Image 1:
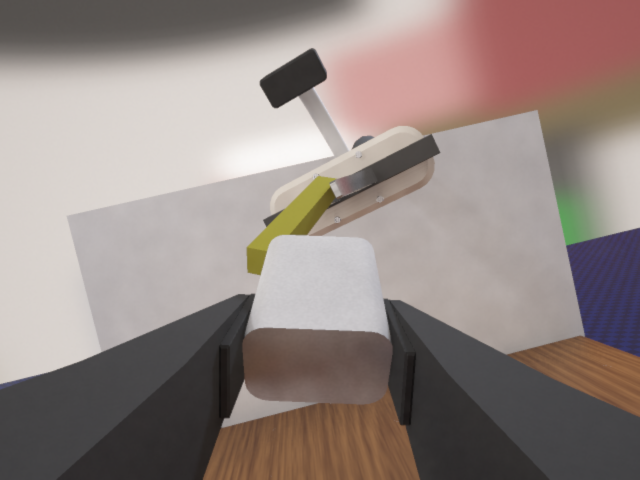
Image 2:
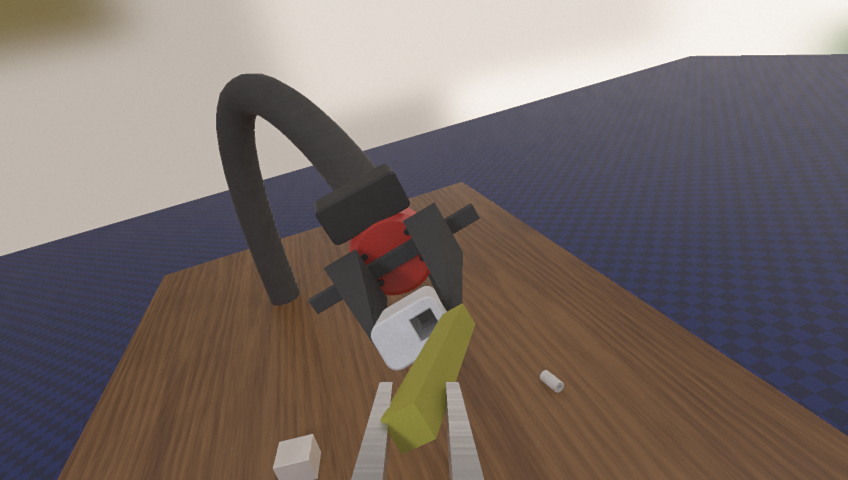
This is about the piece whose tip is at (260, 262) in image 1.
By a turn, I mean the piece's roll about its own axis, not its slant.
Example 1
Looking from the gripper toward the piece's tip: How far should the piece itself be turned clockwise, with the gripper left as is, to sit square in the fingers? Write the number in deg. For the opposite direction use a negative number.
32
